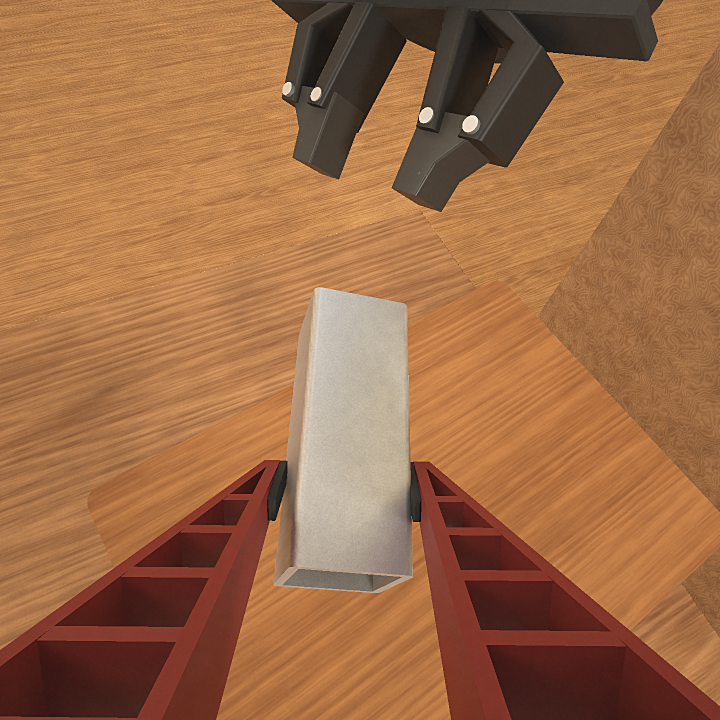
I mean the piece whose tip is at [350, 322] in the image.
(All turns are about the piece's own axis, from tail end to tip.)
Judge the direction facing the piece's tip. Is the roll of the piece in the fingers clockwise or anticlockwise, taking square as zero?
anticlockwise
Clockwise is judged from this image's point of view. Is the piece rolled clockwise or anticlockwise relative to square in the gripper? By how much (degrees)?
15° clockwise
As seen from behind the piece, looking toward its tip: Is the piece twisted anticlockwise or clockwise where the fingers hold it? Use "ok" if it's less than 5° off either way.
clockwise
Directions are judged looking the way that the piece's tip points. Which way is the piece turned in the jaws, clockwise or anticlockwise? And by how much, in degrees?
15° clockwise
